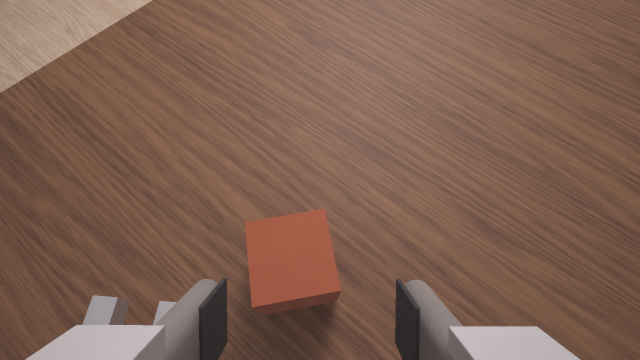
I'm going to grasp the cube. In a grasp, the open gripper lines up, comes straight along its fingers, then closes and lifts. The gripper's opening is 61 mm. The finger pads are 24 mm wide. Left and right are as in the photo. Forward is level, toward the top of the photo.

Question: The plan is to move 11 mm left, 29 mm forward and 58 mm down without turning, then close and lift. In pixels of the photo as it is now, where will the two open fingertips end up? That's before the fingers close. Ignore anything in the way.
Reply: (240, 264) and (349, 264)

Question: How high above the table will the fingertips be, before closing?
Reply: 28 mm

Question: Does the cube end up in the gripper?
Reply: Yes.

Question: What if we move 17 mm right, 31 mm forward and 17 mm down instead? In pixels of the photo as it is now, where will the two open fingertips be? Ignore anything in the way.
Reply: (283, 240) and (418, 241)

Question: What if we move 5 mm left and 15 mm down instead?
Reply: (224, 313) and (375, 313)

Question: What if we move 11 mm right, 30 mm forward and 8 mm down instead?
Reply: (266, 237) and (410, 237)

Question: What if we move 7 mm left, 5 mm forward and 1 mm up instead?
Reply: (208, 295) and (374, 296)

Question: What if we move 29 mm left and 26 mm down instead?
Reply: (176, 315) and (317, 316)
